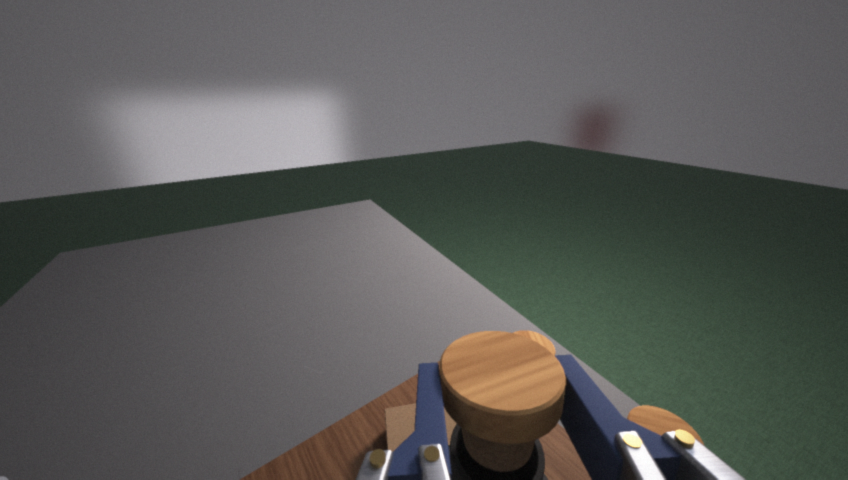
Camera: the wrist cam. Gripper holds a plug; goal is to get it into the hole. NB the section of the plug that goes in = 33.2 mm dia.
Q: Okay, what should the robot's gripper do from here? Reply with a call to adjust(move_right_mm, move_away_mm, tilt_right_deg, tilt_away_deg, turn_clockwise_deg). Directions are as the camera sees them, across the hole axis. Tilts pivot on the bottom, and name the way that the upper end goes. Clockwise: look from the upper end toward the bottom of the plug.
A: adjust(0.0, -0.1, 3, -6, 0)

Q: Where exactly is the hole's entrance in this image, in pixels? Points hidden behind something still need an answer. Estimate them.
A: (496, 447)

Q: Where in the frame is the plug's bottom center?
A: (497, 438)

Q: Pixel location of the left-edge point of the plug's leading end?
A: (464, 431)

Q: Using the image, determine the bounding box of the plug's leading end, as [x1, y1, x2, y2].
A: [463, 411, 532, 471]

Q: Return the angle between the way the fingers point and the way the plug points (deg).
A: 90 degrees

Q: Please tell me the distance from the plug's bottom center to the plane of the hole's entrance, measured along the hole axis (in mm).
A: 5.7 mm

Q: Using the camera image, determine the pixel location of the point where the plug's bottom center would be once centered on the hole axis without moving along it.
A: (497, 439)

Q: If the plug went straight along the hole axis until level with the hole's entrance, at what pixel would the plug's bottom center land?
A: (496, 447)
